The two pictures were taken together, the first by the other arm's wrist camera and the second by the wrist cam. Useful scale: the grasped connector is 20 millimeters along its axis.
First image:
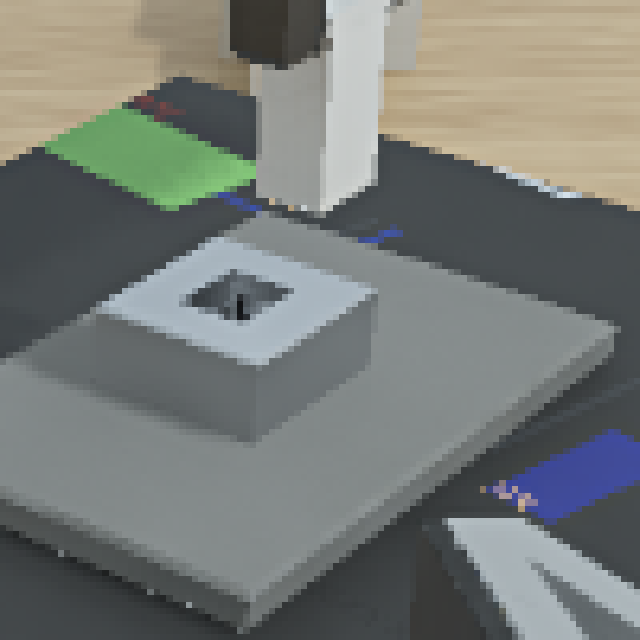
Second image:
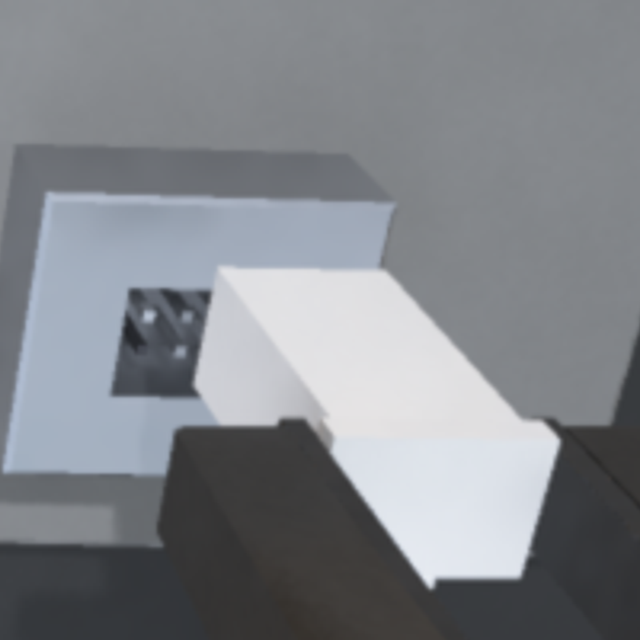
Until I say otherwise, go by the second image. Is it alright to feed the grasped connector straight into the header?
Not yet. Move the grasped connector 7.8 mm toward the bottom of the picture. Then slide it straight in.
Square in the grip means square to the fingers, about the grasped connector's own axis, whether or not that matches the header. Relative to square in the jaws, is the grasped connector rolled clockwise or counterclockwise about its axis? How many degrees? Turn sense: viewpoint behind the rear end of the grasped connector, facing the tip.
clockwise, 1°
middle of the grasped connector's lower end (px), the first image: [314, 190]
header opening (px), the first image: [237, 296]
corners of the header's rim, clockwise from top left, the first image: [178, 301], [233, 269], [295, 290], [241, 323]
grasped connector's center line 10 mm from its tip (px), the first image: [320, 95]
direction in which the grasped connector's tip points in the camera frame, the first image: [0.03, 0.84, 0.54]
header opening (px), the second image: [196, 344]
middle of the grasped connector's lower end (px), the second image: [287, 326]
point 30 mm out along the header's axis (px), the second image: [362, 588]
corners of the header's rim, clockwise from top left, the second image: [129, 287], [284, 292], [261, 400], [109, 396]
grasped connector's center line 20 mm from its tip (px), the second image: [425, 504]
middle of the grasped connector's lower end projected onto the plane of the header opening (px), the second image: [214, 232]
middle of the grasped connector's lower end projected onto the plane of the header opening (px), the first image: [302, 317]
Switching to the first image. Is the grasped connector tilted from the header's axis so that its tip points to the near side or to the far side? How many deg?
0°
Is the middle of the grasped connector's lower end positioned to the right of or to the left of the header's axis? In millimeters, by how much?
right, 6.8 mm
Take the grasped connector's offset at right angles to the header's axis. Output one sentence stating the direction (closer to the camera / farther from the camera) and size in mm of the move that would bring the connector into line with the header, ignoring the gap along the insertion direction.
Move it 3.8 mm farther from the camera.
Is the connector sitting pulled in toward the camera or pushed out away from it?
Pulled in toward the camera, 3.8 mm.
